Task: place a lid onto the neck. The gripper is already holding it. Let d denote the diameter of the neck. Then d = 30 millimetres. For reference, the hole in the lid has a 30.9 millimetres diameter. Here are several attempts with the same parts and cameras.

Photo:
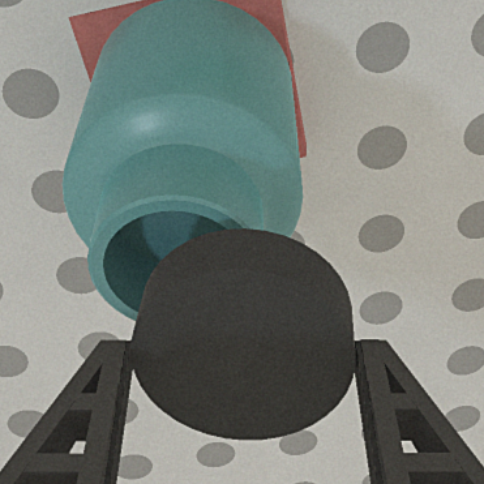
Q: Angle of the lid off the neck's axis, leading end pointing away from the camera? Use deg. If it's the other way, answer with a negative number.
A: 4
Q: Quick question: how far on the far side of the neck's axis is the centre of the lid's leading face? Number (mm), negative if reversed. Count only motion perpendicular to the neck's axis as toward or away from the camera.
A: 5
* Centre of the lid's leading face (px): (246, 315)
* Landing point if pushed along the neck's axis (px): (246, 295)

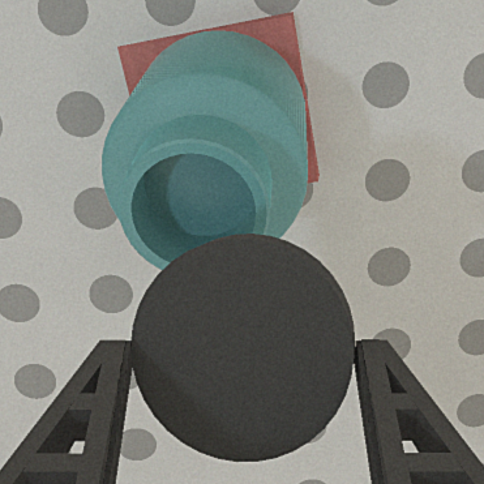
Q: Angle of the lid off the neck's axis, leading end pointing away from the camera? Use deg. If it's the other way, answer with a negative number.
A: 20
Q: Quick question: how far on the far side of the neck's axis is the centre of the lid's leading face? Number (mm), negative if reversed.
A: 8
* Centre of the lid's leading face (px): (250, 337)
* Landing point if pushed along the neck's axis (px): (257, 262)

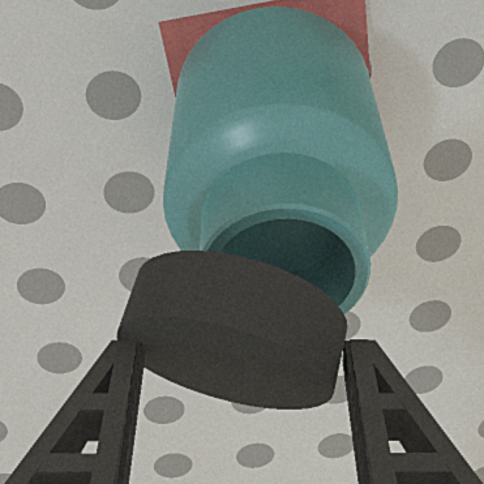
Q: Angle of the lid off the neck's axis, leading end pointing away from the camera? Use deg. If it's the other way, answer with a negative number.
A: -23
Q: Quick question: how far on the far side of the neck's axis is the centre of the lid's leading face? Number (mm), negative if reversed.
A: -1
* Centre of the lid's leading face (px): (241, 304)
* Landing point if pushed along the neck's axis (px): (241, 271)

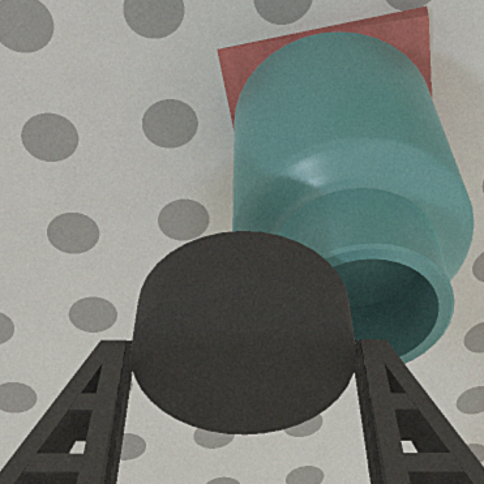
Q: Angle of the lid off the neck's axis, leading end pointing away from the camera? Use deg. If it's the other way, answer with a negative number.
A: 0
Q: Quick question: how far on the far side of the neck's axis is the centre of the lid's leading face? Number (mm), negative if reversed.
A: -3
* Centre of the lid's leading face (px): (243, 313)
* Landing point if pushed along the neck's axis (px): (243, 312)
